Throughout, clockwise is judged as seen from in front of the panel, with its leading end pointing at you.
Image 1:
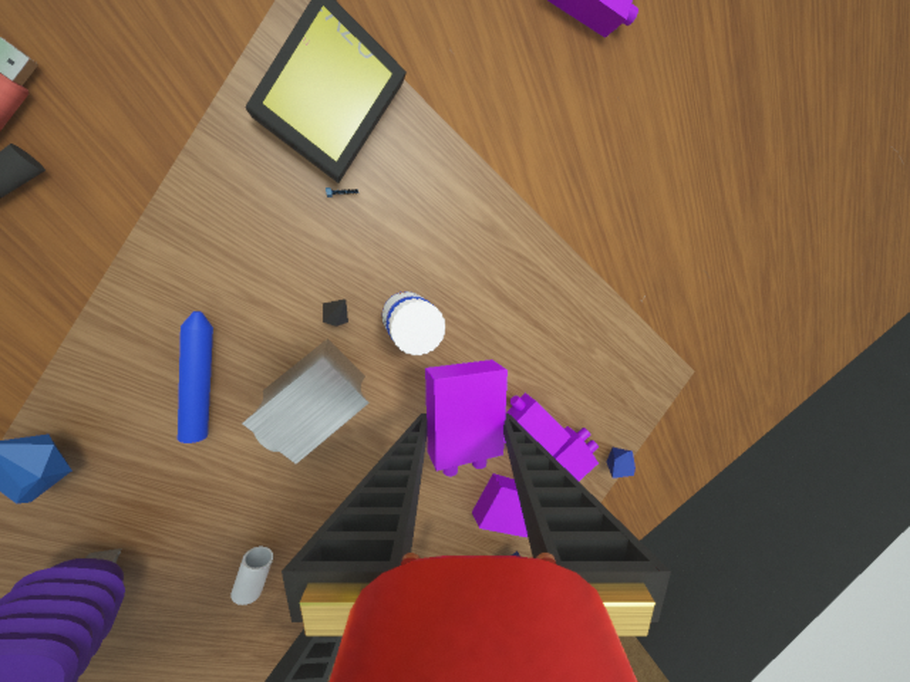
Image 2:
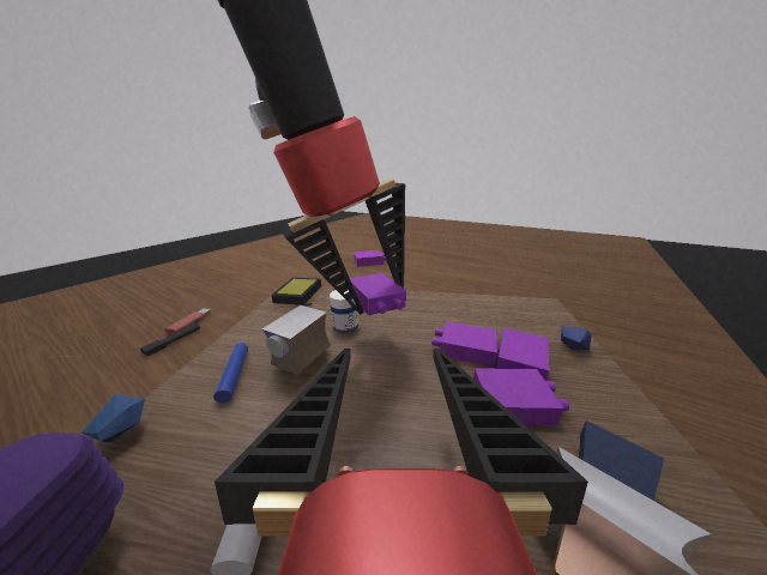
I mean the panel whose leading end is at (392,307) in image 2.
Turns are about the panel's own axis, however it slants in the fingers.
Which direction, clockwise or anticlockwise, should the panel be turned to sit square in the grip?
anticlockwise
